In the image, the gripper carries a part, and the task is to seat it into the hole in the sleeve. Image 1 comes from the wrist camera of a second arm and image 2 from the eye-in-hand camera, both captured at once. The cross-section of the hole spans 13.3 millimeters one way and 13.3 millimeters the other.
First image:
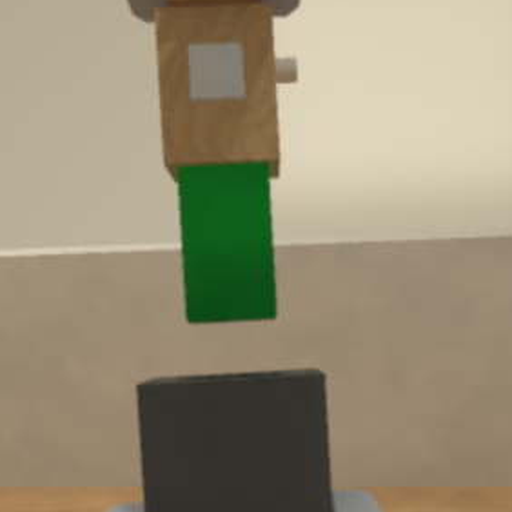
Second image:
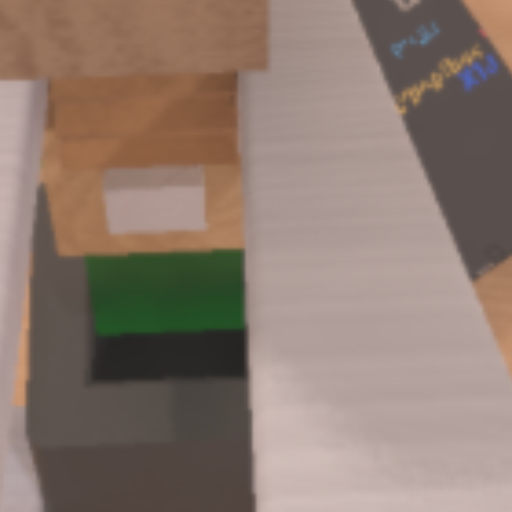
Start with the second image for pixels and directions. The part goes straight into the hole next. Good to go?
Yes. It's lined up and straight, so push it straight in.
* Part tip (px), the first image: [233, 321]
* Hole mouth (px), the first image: [233, 375]
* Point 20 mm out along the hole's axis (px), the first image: [225, 231]
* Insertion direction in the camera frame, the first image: [0.06, 1.00, 0.05]
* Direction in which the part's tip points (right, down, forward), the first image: [0.05, 1.00, 0.05]
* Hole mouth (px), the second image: [169, 301]
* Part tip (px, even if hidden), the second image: [170, 264]
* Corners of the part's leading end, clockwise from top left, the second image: [102, 203], [236, 198], [241, 327], [101, 333]
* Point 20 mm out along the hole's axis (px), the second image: [159, 200]
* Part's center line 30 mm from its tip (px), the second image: [155, 92]
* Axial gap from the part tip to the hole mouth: 7.5 mm
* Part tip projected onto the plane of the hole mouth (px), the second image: [173, 300]
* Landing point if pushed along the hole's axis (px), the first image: [236, 375]
